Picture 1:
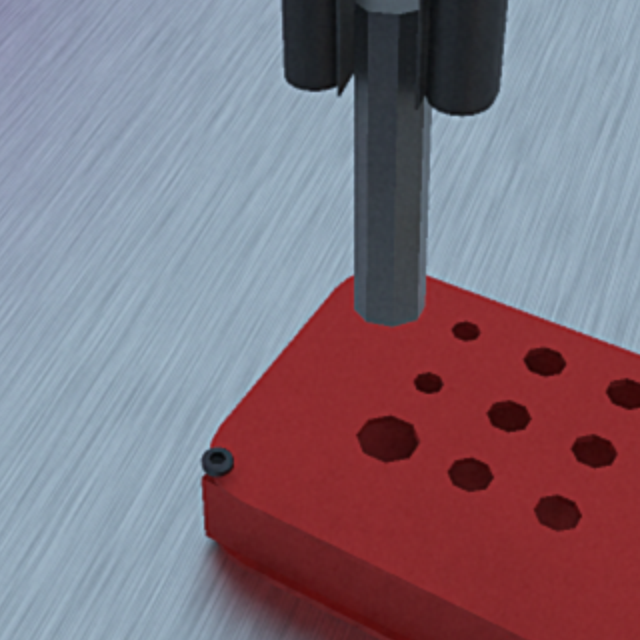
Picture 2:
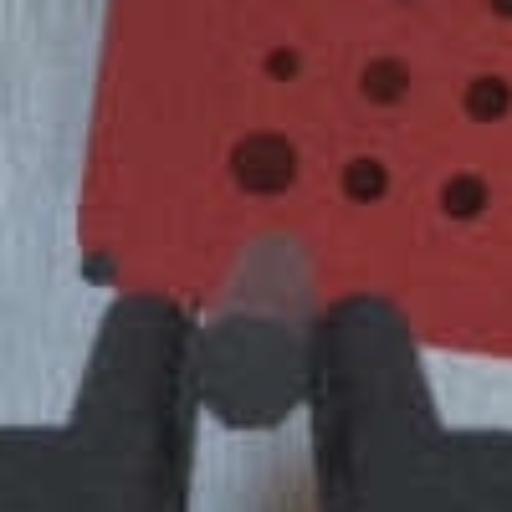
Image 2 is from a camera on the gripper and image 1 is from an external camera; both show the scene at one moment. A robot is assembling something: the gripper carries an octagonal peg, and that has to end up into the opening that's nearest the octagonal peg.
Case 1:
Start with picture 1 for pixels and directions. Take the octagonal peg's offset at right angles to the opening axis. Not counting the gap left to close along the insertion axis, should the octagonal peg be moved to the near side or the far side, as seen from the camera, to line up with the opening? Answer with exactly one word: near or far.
far
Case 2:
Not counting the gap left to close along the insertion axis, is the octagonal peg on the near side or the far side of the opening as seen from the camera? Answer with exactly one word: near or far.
near
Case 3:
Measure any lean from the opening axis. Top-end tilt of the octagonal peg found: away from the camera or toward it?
The top end is tilted 10° away from the camera.
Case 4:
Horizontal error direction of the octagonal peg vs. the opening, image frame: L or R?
L
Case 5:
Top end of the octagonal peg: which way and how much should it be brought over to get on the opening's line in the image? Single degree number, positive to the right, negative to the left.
3°
